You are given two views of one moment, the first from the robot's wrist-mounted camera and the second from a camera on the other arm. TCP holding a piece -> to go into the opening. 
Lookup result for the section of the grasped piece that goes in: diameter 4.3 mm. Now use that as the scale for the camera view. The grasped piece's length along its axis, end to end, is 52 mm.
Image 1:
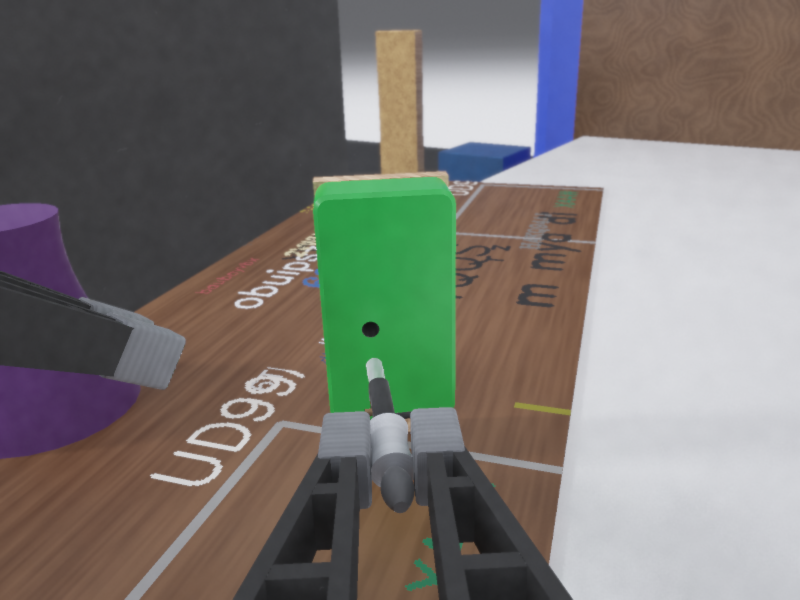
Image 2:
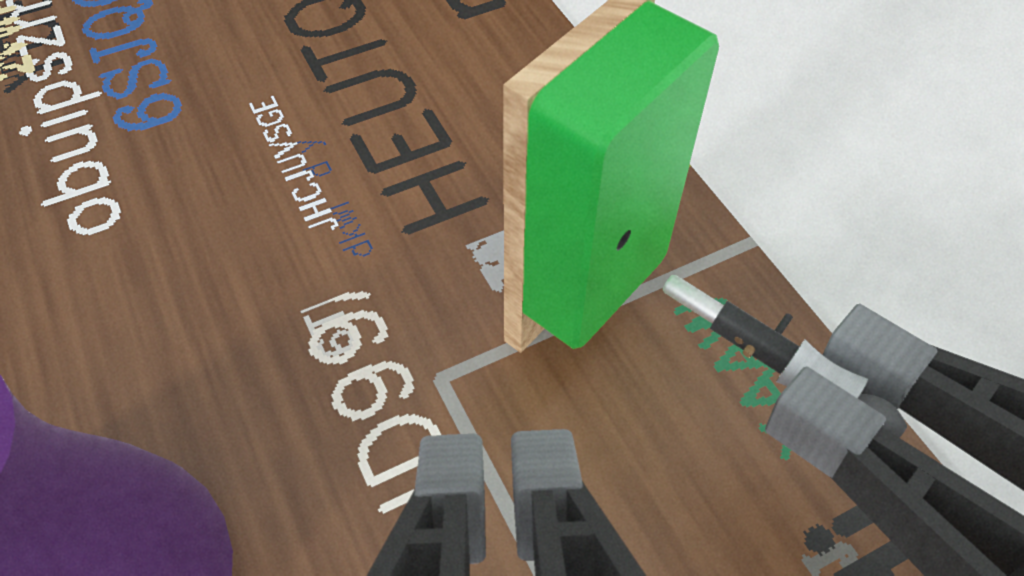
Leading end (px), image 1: [373, 363]
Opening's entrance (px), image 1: [370, 329]
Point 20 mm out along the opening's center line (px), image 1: [373, 363]
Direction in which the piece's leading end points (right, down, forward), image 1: [-0.14, -0.45, 0.88]
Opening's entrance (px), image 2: [623, 240]
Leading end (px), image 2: [667, 282]
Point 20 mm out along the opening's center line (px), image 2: [706, 292]
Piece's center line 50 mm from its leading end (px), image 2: [890, 424]
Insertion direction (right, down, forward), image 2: [-0.76, -0.53, 0.37]
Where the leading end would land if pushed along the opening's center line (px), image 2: [621, 252]
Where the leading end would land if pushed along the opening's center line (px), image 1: [372, 343]
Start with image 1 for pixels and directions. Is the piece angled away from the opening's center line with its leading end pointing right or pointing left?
Left
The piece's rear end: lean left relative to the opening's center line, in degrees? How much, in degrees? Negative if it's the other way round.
-3
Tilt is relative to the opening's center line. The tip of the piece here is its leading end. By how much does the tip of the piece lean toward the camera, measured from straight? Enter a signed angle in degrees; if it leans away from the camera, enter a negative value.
4°
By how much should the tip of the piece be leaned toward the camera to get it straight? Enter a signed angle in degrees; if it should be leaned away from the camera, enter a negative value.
-4°
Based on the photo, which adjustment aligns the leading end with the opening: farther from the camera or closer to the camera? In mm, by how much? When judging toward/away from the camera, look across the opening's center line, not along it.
Closer, 4.6 mm
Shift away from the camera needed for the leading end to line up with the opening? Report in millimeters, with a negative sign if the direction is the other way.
-4.6
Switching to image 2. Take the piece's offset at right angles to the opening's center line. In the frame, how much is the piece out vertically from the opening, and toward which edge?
2.4 mm, toward the bottom edge
